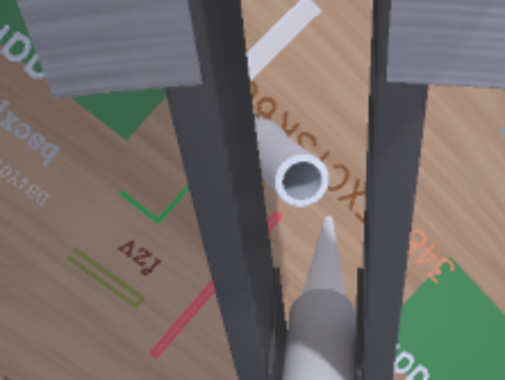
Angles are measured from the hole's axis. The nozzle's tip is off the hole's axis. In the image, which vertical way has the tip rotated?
Up
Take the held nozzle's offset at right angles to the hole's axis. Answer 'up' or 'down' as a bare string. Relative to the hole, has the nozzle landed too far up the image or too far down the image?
down
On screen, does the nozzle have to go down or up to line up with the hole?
Up
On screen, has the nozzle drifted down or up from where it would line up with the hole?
Down
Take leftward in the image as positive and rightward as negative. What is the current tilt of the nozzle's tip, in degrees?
-16°
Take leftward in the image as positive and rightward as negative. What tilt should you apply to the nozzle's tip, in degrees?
16°
